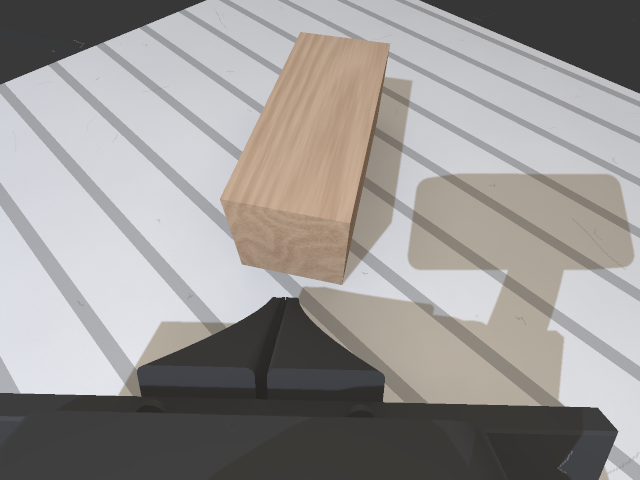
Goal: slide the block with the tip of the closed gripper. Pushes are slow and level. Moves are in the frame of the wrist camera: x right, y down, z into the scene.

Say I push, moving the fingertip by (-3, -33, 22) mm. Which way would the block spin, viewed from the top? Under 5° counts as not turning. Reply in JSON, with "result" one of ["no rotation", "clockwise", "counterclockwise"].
{"result": "clockwise"}

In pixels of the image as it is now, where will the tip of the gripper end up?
(282, 211)

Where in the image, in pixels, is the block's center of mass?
(319, 148)
